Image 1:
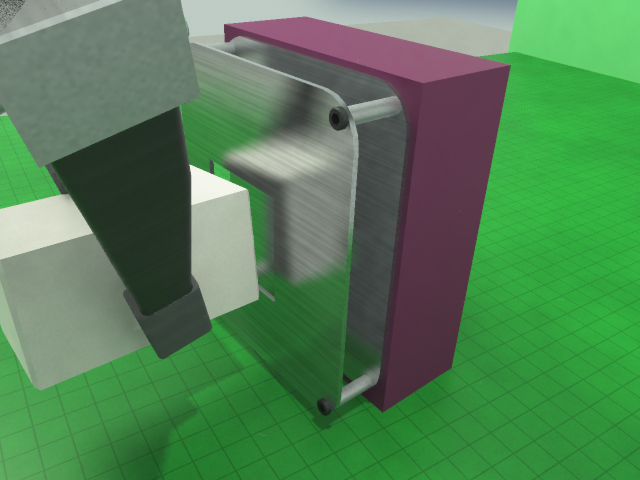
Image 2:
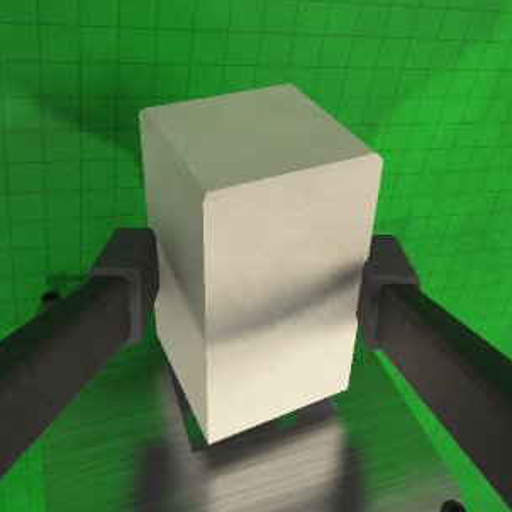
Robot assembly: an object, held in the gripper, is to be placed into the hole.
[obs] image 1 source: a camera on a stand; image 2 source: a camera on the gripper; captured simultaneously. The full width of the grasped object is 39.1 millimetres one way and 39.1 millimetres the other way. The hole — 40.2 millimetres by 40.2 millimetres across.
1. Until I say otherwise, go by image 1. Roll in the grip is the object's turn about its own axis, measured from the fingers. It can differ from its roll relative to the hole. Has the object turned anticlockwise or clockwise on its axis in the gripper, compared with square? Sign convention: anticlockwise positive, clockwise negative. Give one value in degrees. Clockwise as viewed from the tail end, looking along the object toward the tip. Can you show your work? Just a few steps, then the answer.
Across its tip, its midline runs from [219, 178] to [231, 275]
Square in the fingers, that would run from [232, 189] to [219, 263]
So it's rolled about 26° anticlockwise
So: +26

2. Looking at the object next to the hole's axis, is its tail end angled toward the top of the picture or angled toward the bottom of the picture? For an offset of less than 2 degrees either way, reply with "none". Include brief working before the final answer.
Tip at [225, 228]
50 mm back along its center line: [79, 275]
If it were straight, that would be at [80, 275]
The difference has a component of 0.4 px toward the top of the picture
At about 3.36 px/mm, that's 0.4 / 3.36 = 0.1 mm
Its tail end leans asin(0.1 / 50) = 0° that way
So: none

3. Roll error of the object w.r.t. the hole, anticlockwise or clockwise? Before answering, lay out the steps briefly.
Across its tip, its midline runs from [219, 178] to [231, 275]
Matched to the hole, that would run from [222, 180] to [227, 272]
So it's rolled about 7° anticlockwise
So: Anticlockwise

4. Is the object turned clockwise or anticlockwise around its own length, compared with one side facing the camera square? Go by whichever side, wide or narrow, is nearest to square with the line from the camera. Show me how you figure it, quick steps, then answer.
Across its tip, its midline runs from [219, 178] to [231, 275]
Square to the camera, that would run from [208, 178] to [242, 278]
So it's rolled about 25° clockwise
So: Clockwise
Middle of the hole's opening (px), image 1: [241, 229]
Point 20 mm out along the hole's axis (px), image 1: [190, 246]
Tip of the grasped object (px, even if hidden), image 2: [248, 363]
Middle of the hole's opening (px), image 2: [245, 373]
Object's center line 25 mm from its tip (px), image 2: [250, 295]
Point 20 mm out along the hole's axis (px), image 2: [246, 321]
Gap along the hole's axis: 6.3 mm
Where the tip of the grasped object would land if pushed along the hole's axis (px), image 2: [247, 379]
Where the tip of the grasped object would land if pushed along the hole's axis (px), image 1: [240, 223]

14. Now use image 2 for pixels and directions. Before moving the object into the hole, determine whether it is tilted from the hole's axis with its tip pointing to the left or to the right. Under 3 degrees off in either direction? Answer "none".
none

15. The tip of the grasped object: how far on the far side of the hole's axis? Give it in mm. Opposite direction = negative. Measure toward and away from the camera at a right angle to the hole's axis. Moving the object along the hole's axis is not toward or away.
-2.1

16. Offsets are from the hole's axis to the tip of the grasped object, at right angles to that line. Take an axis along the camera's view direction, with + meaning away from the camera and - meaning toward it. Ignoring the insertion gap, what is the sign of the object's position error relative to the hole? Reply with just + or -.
-
